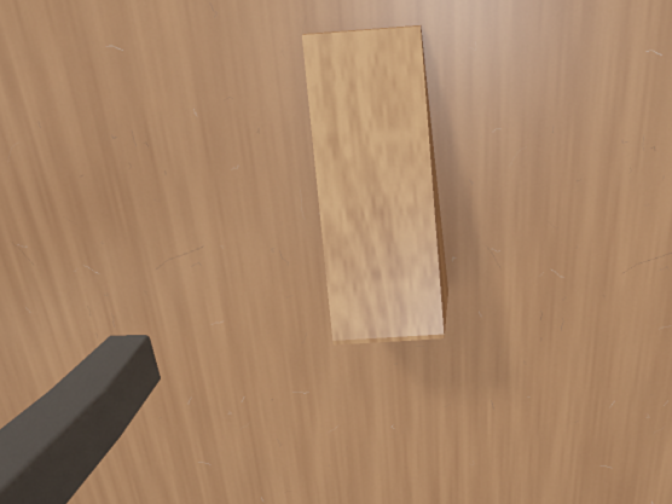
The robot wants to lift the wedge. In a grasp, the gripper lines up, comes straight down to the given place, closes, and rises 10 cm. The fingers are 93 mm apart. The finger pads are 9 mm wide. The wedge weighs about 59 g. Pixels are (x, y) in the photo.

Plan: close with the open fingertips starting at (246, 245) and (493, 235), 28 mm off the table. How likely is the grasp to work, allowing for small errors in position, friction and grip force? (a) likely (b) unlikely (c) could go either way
c
